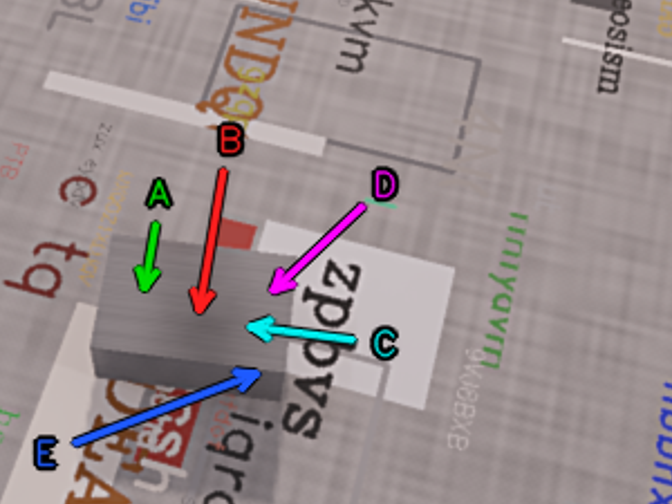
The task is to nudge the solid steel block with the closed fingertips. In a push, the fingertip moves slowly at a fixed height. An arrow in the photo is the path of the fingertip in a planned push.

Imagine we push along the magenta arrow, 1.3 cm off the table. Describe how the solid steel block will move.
It slides, and turns clockwise by about 20° (seen from above).
